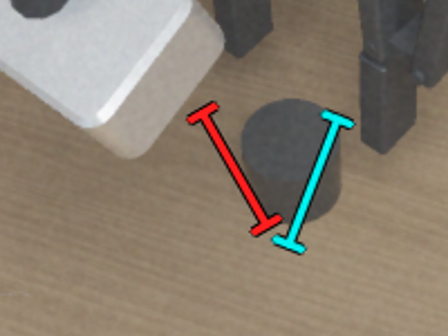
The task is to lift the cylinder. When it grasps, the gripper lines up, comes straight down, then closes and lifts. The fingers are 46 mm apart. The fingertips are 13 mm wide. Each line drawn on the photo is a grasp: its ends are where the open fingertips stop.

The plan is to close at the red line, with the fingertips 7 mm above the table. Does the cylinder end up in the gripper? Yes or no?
No
